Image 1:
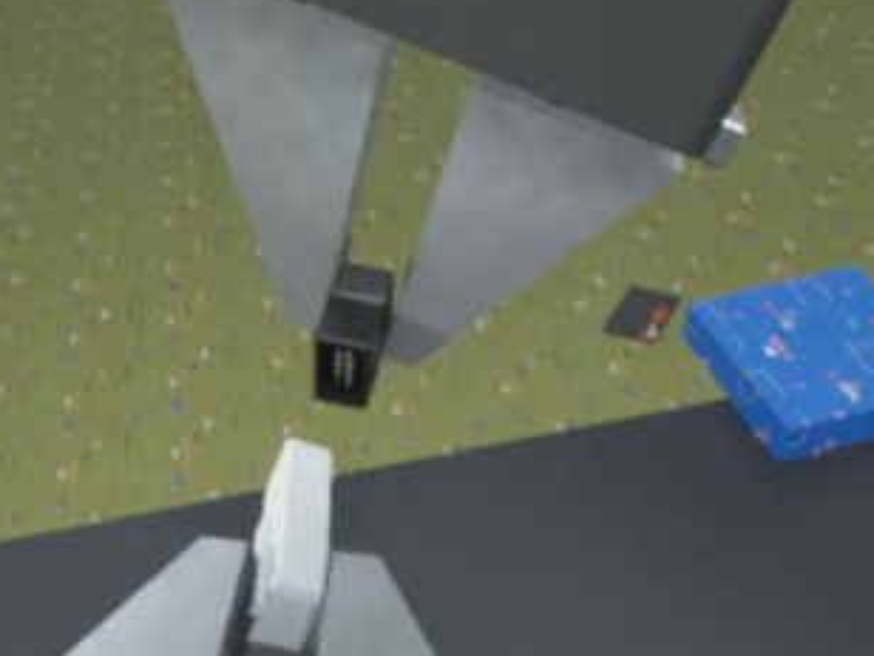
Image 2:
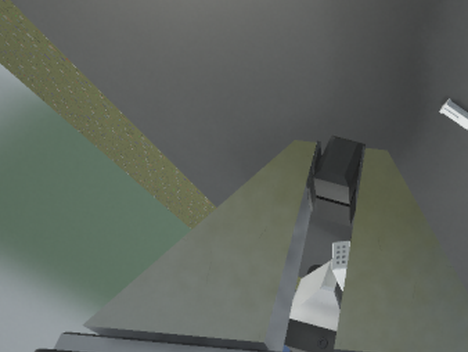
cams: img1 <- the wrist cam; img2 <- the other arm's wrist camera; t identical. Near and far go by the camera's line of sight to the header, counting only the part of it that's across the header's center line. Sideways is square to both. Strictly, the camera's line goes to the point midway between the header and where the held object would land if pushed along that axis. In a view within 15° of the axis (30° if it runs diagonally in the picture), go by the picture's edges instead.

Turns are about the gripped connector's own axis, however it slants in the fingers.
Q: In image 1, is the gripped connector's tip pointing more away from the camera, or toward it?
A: away
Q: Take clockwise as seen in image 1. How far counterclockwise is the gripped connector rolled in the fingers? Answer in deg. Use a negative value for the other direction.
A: -19
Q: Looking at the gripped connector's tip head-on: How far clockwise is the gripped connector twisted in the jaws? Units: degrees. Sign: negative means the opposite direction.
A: -19
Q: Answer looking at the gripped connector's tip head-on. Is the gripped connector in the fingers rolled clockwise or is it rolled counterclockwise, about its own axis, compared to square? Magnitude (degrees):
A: counterclockwise, 19 deg
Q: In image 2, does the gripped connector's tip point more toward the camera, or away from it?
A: toward
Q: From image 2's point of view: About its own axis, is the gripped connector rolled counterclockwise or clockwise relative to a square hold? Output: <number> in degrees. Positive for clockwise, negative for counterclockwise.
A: -19
